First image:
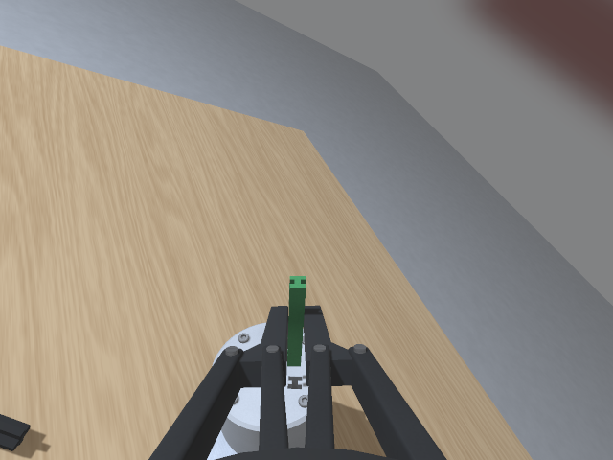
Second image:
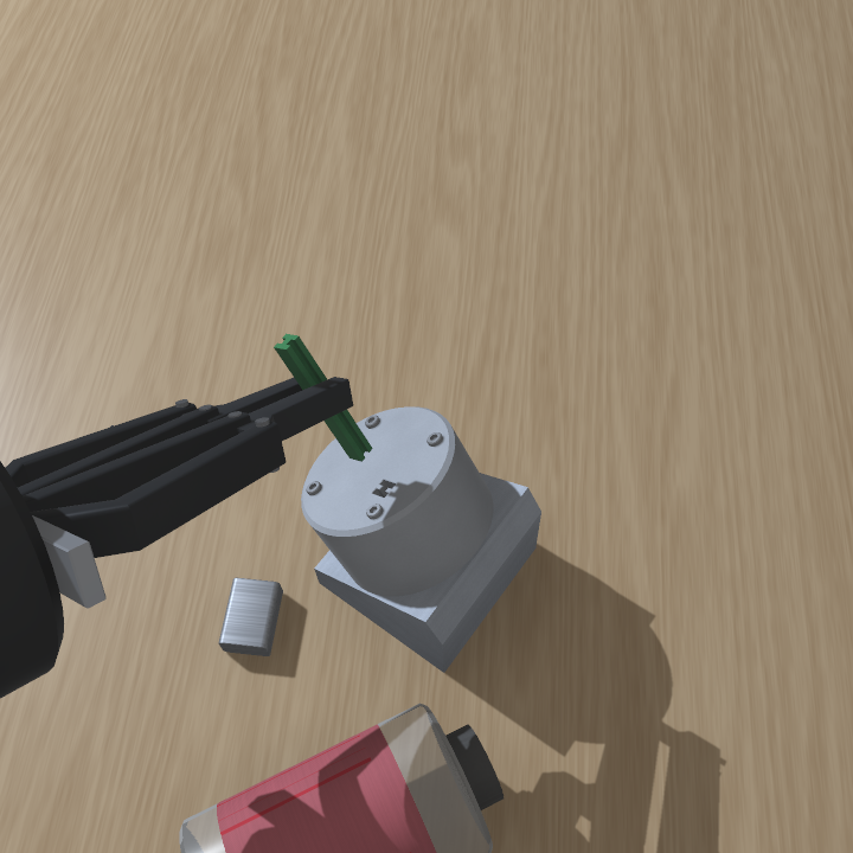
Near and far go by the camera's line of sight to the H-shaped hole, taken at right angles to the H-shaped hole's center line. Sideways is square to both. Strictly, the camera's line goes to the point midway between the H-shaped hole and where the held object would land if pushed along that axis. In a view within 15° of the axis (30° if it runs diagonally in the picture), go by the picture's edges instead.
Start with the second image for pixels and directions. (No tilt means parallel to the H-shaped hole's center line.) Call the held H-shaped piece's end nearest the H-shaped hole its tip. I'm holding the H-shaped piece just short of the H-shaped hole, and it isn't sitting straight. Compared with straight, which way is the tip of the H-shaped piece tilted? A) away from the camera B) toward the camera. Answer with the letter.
A

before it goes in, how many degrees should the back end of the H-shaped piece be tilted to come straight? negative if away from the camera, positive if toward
-2°

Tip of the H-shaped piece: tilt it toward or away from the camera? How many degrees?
Toward, 2°
